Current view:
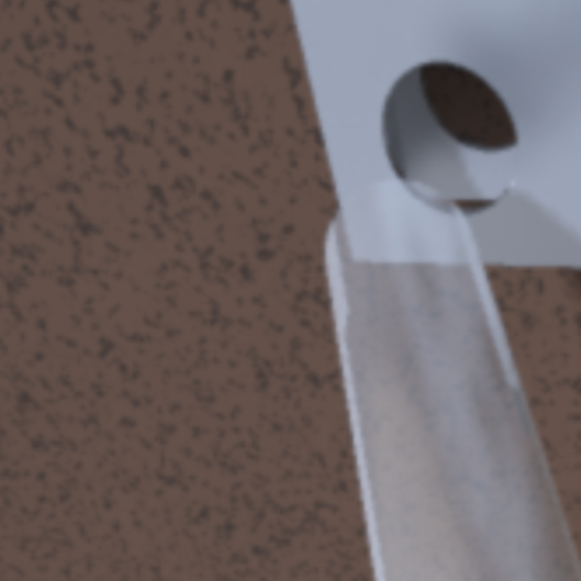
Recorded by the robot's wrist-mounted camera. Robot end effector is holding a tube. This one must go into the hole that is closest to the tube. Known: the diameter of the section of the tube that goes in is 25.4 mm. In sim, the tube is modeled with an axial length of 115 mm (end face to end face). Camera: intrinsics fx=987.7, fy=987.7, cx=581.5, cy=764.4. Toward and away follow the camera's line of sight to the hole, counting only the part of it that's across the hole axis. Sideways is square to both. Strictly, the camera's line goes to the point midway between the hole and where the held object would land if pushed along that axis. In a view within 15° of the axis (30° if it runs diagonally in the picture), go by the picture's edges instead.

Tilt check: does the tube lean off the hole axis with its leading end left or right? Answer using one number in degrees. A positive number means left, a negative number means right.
19
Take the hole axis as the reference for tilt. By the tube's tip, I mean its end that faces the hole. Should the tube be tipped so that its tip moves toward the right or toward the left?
Its tip should move toward the right.
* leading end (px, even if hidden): [401, 256]
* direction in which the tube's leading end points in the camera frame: [-0.22, -0.80, 0.56]
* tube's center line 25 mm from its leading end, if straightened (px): [359, 336]
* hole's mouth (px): [450, 142]
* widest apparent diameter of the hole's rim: 160 px
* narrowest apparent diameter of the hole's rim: 130 px
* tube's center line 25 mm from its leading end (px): [421, 337]
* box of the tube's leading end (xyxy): [333, 185, 467, 319]
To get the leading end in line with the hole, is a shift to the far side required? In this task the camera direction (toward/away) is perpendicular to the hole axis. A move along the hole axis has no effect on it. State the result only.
no
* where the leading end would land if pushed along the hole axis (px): [447, 167]
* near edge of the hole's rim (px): [483, 78]
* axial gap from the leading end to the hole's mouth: 33.6 mm
